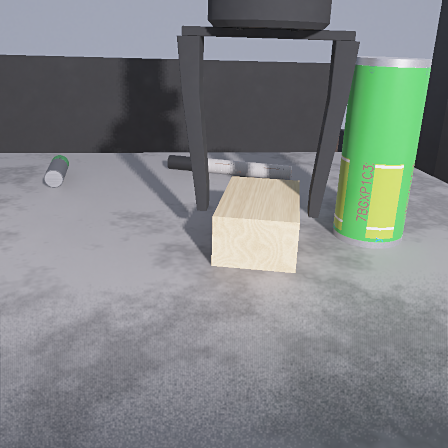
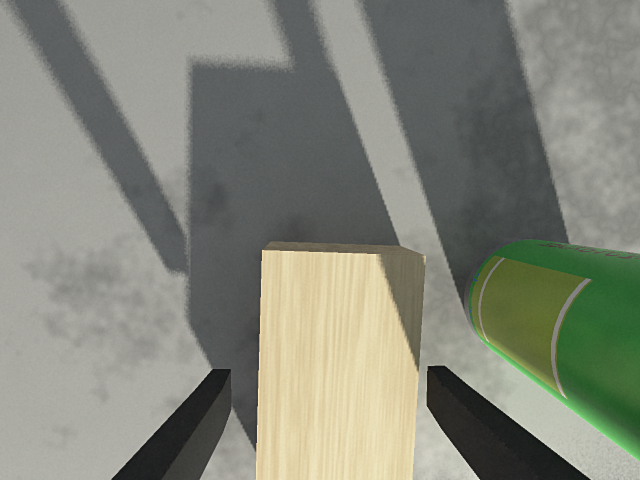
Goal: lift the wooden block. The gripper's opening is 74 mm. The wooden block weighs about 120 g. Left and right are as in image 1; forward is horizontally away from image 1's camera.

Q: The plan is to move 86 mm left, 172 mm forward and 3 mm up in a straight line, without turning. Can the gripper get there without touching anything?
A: No.
